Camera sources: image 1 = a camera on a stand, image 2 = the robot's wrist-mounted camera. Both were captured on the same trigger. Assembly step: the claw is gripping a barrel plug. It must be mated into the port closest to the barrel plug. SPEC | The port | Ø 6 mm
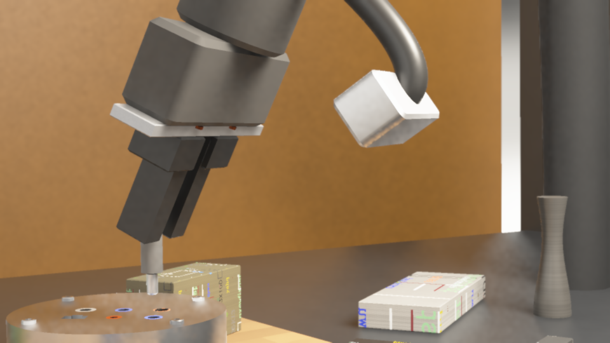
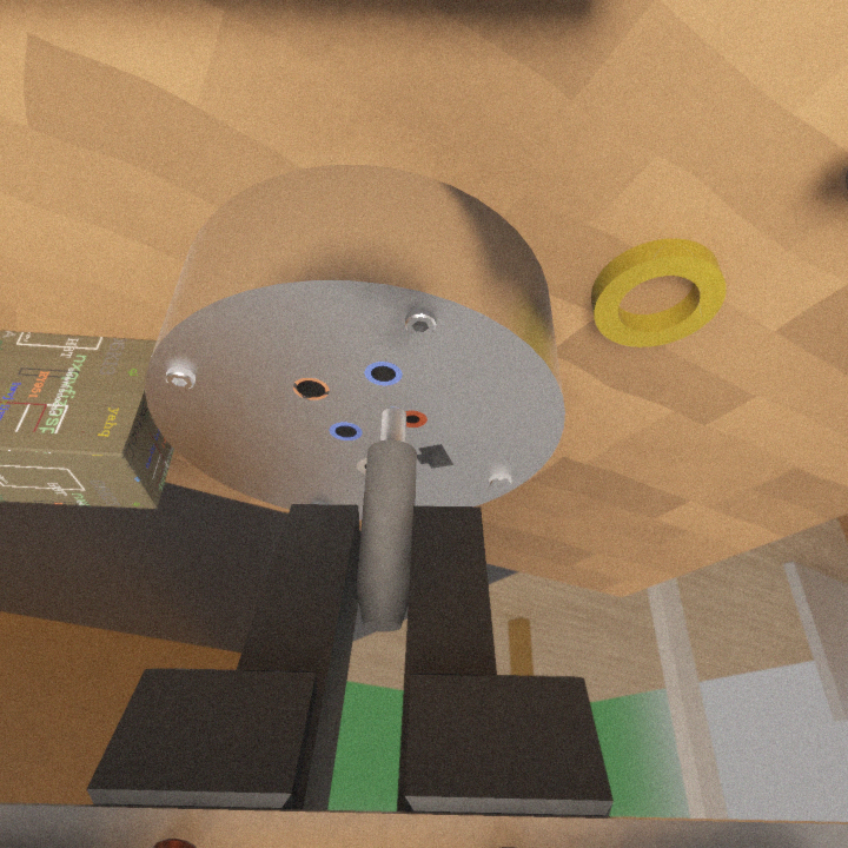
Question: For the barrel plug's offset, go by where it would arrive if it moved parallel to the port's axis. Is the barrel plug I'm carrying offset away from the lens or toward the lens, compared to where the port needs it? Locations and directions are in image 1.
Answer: It's offset toward the lens.

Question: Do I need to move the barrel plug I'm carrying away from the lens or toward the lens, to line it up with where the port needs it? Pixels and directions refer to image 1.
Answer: I need to move it away from the lens.

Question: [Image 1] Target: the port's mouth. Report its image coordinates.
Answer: (153, 317)

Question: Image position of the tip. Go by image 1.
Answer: (152, 294)

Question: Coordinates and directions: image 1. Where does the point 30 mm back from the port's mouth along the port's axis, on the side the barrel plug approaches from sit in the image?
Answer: (152, 257)

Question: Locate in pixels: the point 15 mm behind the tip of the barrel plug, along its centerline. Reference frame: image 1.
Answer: (151, 264)

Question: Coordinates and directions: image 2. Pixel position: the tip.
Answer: (394, 411)

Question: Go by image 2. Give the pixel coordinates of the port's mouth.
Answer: (383, 373)

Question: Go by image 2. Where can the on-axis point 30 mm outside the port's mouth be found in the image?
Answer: (375, 484)

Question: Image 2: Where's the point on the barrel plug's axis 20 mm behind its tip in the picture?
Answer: (390, 490)

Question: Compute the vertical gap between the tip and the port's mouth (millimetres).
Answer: 12.2 mm

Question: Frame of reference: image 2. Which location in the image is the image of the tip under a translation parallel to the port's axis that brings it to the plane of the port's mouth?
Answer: (397, 369)

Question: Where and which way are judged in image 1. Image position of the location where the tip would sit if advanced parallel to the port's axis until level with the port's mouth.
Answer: (152, 318)

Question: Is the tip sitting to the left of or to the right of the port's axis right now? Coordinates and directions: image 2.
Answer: Right

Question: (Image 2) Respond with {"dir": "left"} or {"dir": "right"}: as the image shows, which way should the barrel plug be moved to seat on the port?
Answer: {"dir": "left"}
